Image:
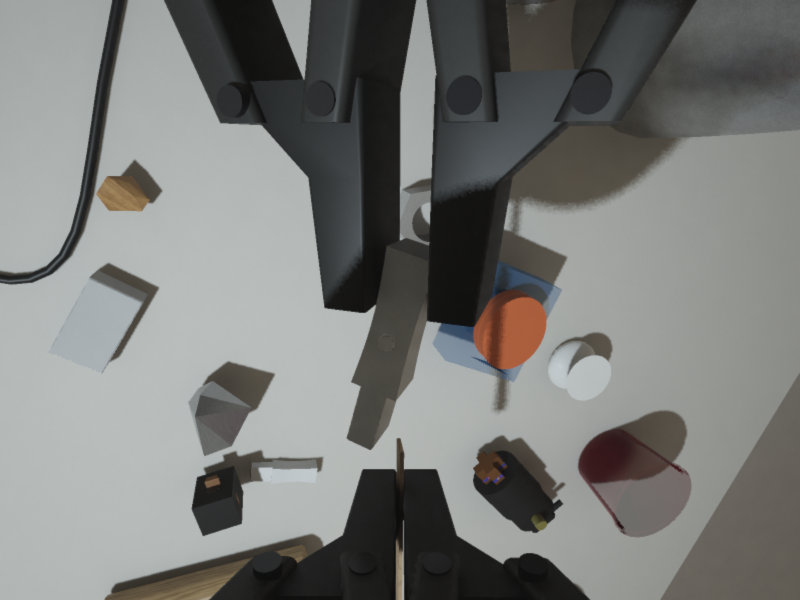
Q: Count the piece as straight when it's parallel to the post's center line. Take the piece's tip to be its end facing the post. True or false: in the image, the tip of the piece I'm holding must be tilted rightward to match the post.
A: True
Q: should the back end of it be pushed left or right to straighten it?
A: left
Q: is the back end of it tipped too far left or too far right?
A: right
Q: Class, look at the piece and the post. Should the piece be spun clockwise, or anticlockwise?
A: anticlockwise
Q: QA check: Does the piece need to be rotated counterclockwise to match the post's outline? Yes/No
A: Yes
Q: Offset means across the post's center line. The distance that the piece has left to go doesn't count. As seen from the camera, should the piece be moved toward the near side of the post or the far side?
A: far
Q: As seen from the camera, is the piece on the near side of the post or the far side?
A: near
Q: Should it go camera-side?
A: No.
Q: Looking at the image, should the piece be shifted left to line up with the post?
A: No
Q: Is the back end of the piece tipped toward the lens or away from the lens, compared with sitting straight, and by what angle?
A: Toward the lens, 3°
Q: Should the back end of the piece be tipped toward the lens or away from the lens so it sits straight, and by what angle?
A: Away from the lens, 3°
